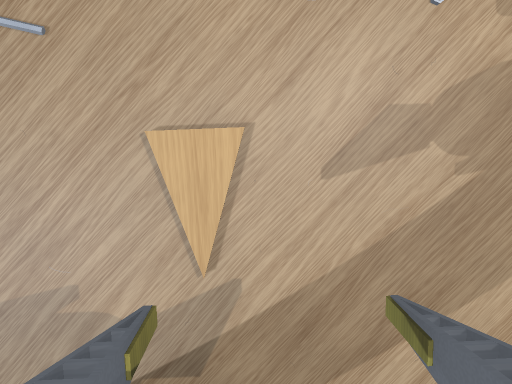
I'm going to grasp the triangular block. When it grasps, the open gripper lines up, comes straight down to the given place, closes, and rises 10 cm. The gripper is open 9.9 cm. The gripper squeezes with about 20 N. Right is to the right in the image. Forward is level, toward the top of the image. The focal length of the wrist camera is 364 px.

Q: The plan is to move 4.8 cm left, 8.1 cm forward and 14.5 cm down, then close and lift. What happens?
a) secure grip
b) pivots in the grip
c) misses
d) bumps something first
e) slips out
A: a
